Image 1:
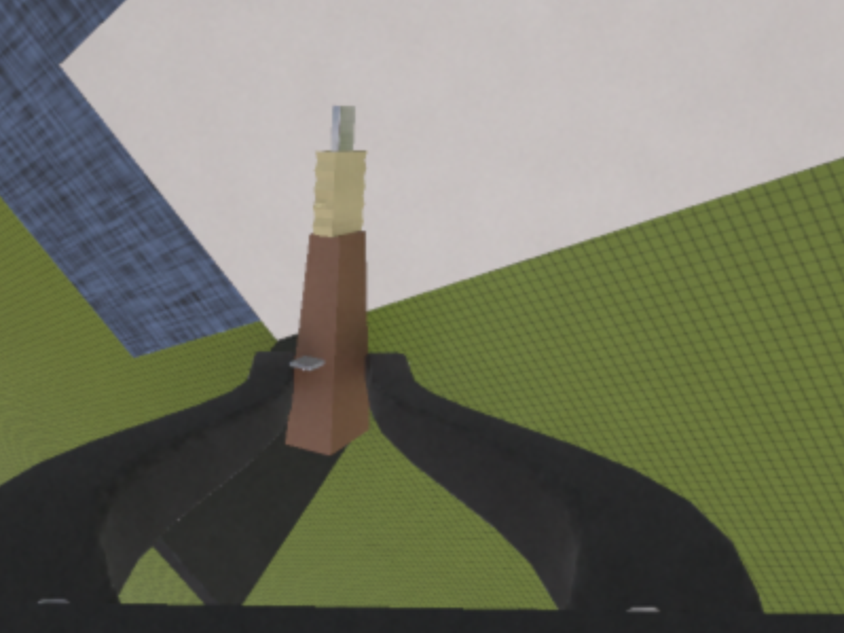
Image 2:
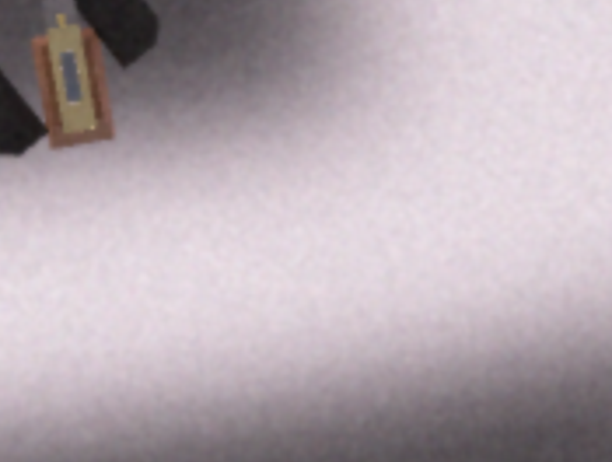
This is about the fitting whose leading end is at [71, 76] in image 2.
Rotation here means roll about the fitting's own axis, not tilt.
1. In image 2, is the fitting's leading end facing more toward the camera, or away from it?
toward

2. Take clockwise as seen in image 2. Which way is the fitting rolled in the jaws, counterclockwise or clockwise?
clockwise

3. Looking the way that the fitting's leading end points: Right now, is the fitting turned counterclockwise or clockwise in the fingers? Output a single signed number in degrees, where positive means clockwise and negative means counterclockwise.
-29

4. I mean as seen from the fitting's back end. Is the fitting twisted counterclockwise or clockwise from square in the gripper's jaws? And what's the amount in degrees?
counterclockwise, 29°

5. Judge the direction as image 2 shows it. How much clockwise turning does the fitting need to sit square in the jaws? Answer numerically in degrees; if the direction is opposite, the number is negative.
-29
